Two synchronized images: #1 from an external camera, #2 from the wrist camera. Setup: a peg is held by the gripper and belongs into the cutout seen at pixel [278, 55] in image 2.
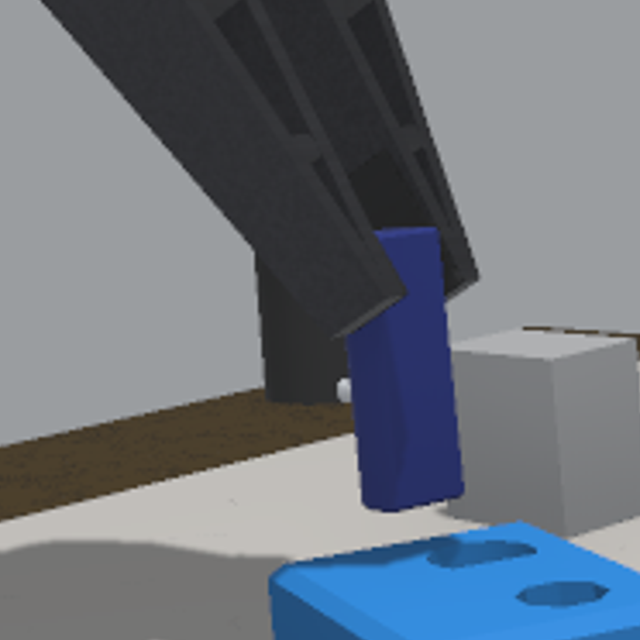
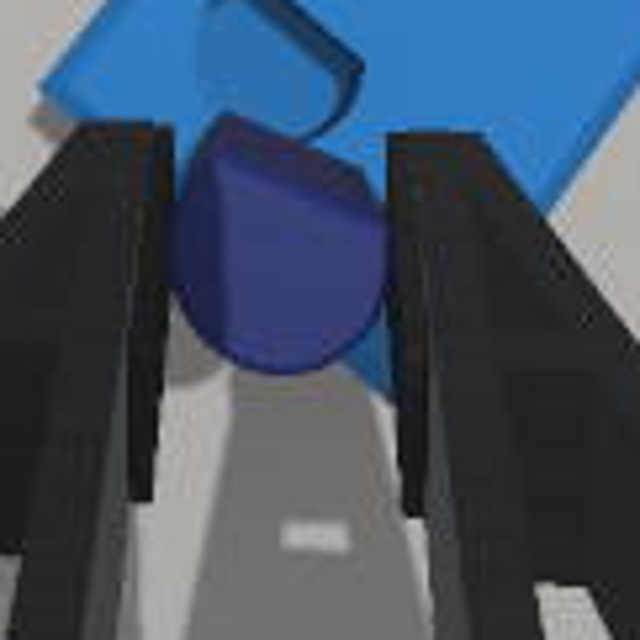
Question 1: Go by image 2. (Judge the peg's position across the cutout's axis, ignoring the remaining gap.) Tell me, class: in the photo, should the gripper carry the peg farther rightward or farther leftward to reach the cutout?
It should carry it farther rightward.
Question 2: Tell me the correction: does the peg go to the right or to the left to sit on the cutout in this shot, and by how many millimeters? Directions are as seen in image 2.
To the right, 0.8 millimeters
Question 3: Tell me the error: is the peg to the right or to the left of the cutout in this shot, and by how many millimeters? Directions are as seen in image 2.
To the left, 0.8 millimeters
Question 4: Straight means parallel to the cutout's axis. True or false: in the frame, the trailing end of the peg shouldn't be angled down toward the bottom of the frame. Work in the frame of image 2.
True
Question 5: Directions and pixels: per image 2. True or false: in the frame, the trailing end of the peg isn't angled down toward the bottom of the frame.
False
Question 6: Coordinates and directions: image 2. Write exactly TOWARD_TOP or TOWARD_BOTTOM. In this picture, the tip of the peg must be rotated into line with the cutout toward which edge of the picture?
TOWARD_BOTTOM
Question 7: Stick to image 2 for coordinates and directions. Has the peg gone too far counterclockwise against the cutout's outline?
Yes
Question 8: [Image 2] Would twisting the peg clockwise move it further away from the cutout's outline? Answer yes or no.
No
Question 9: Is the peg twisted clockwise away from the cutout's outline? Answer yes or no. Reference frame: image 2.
No
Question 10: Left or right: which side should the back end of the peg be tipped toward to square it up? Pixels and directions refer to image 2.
Right
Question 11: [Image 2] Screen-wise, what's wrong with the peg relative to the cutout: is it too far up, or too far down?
It's too far down on the screen.
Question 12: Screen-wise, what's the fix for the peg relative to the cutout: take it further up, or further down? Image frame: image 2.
Take it further up on the screen.
